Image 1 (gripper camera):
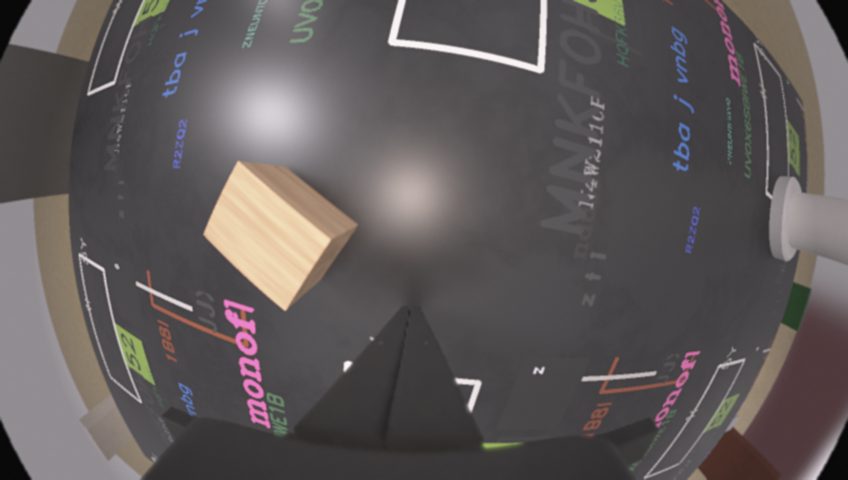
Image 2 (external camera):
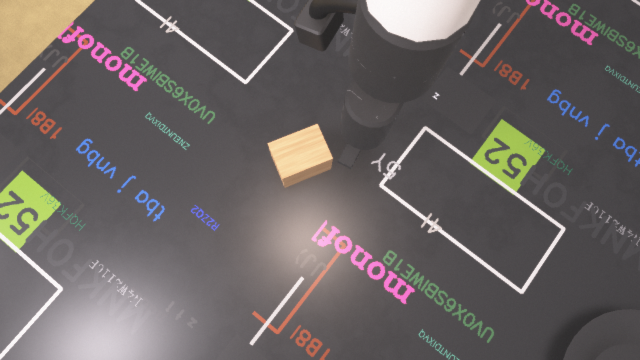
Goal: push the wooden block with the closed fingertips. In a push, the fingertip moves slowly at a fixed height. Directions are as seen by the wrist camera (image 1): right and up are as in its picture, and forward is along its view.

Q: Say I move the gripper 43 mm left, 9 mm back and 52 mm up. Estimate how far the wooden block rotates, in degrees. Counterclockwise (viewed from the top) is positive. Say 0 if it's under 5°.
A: 39

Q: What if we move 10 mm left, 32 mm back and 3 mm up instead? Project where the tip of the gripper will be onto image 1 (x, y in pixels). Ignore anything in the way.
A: [380, 329]

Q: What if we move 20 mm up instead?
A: [411, 274]
